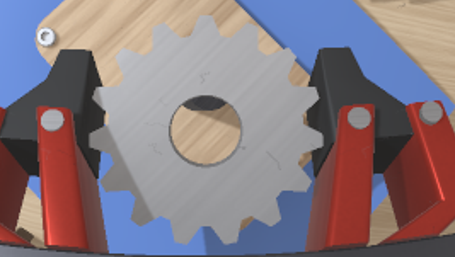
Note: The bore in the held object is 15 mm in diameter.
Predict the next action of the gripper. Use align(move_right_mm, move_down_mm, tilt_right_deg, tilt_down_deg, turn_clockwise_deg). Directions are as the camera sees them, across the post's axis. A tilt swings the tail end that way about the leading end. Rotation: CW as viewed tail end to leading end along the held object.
align(5.2, -10.9, 7, 0, 0)

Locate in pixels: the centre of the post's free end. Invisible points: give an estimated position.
(210, 87)

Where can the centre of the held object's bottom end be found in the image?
(205, 130)

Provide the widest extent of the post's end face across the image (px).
46

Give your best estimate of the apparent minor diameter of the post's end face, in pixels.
45

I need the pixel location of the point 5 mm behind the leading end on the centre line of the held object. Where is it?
(205, 130)

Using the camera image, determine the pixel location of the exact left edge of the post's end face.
(187, 87)

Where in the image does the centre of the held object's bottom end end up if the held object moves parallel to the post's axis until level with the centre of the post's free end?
(191, 126)
